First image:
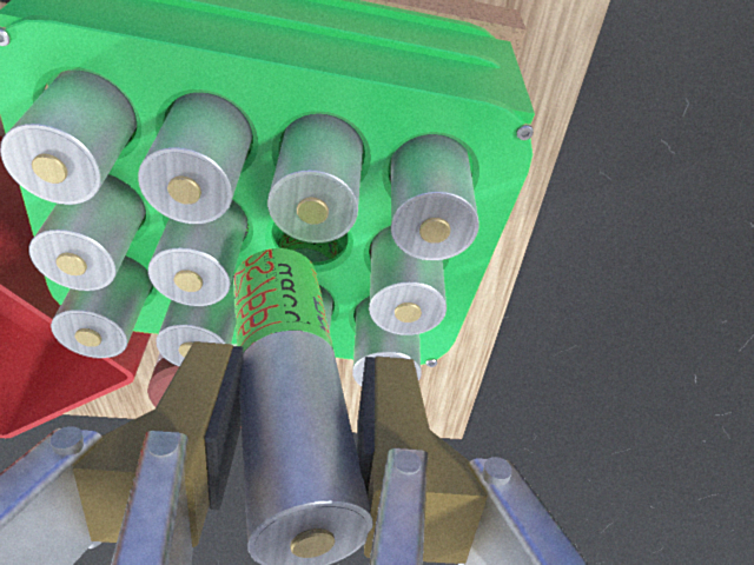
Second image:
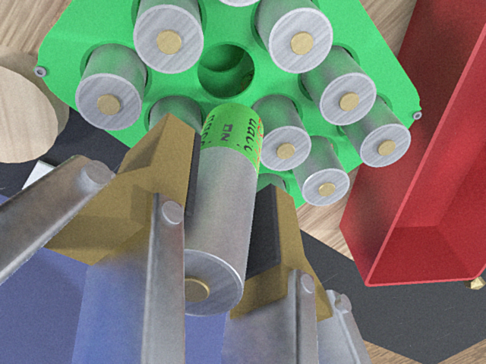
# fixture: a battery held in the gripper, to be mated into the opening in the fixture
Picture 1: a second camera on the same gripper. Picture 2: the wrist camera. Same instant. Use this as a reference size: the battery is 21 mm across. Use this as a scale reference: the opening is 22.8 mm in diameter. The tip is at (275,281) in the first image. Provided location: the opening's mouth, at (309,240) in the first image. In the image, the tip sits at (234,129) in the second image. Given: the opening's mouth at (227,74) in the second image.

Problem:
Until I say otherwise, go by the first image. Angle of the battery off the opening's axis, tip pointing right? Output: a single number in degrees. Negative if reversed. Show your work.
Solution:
Tip at (275,281)
50 mm back along its center line: (298,441)
If it were straight, that would be at (239,459)
The difference has a component of 54.6 px right
At about 5.22 px/mm, that's 54.6 / 5.22 = 10.5 mm
Its rear end leans asin(10.5 / 50) = 12° that way, so its tip points left
Answer: -12
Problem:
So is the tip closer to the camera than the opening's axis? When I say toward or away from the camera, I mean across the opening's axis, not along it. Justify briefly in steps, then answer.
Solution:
The first image: tip at (275,281), opening at (309,240)
The second image: tip at (234,129), opening at (227,74)
Let g be the gap along the axis, d the offset away from the first image's camera, and s the offset to the right in the first image
s ≈ -7.0 mm
In the first image it looks 11.5 mm out along the axis: 0.65 g + 0.76 d + 0.02 s = 11.5
In the second image it looks 18.8 mm out along the axis: 0.42 g - 0.42 d - 0.81 s = 18.8
Solving: g = 25.1 mm, d = -6.2 mm
Answer: yes
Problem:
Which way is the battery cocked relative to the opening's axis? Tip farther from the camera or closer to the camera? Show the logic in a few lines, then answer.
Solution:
If it were straight, the battery would be seen about 45° from end-on
It's seen about 38° from end-on
Its rear end leans 45 - 38 = 7° closer to the camera, so its tip points farther from the camera
Answer: farther
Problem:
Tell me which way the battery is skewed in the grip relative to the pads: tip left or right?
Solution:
left
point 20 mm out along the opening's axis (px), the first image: (301,288)
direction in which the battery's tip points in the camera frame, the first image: [-0.21, -0.62, 0.76]
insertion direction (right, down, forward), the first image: [0.02, -0.70, 0.72]
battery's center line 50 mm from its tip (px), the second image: (209,223)
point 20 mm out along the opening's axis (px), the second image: (233,98)
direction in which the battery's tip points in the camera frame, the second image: [0.10, -0.57, 0.81]
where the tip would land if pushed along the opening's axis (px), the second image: (226,96)
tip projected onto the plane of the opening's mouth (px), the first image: (288,219)
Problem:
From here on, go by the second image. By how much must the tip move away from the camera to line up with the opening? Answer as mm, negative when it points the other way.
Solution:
-9.2
